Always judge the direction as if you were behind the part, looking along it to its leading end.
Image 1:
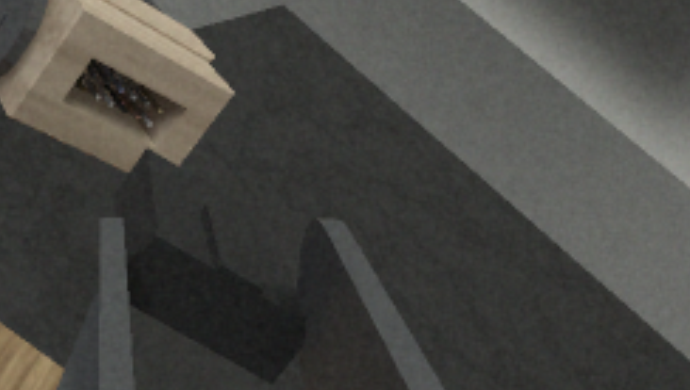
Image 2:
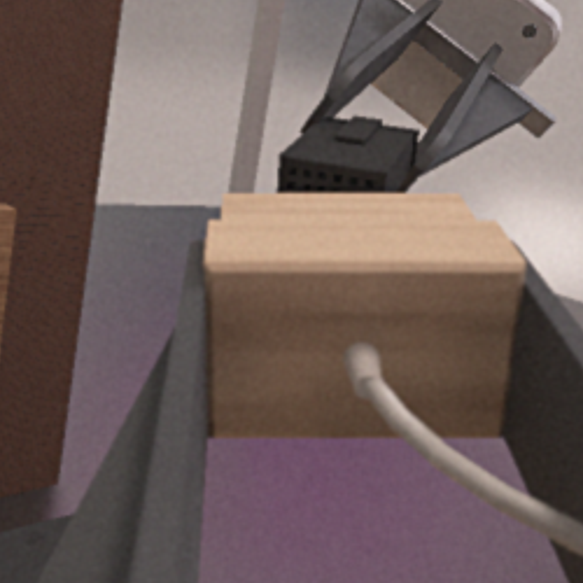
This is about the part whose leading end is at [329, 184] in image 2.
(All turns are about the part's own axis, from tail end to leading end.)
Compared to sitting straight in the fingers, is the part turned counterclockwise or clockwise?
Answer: Clockwise

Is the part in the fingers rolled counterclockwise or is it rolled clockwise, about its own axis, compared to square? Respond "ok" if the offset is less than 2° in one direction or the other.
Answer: Clockwise
